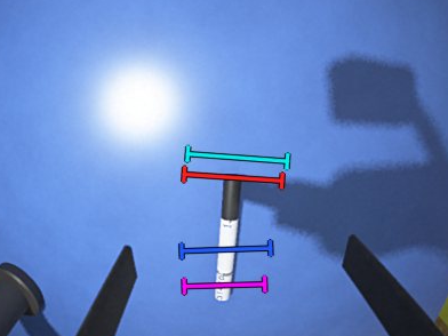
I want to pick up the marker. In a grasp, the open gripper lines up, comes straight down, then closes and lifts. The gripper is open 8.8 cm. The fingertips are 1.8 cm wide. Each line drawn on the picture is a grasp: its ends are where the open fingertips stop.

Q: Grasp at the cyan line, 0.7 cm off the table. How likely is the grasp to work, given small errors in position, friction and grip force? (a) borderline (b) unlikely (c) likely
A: b
